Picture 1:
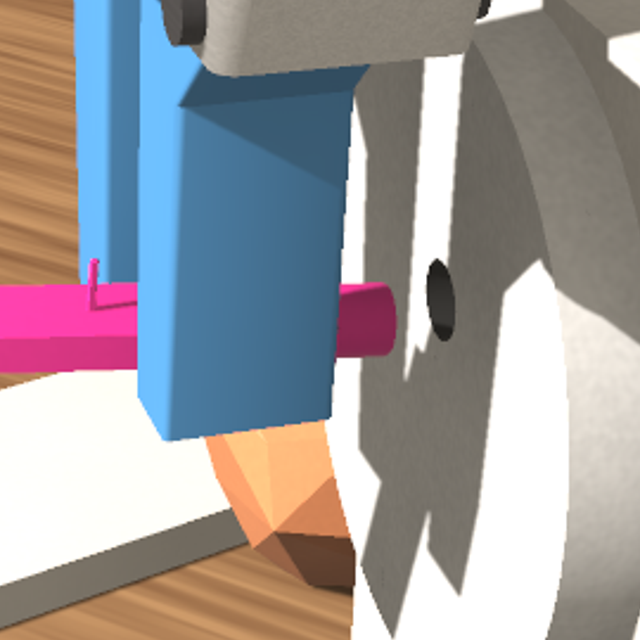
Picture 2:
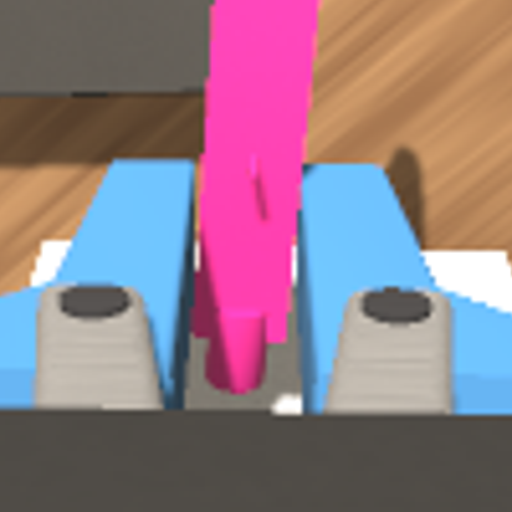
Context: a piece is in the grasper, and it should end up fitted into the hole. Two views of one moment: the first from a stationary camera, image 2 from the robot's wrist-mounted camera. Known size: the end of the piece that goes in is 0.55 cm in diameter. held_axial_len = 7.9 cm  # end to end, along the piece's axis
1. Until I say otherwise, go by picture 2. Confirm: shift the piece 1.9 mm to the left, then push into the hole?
Not yet. That move goes the wrong way. Swing the piece's tail end 3° to the left and 4° further from the camera, pivoting on its tip. Move the piece 1.9 mm to the right. Then slide it straight in.
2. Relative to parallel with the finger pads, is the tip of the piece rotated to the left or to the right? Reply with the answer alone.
left
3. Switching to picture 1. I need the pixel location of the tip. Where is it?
(385, 319)
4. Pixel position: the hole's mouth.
(440, 300)
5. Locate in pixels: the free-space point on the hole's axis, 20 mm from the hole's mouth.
(182, 327)
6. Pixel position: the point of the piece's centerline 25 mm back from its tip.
(50, 327)
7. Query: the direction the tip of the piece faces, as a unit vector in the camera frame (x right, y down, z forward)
[0.96, 0.00, 0.28]
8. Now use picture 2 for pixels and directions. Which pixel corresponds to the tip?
(234, 378)
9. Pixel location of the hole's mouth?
(253, 427)
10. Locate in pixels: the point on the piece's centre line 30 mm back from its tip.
(260, 63)
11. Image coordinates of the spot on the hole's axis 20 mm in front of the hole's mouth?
(260, 225)
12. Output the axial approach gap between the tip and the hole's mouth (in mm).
5.0 mm
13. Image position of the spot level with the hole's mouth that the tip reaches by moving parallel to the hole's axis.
(233, 426)
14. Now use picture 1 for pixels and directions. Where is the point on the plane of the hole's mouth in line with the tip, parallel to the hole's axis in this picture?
(449, 312)
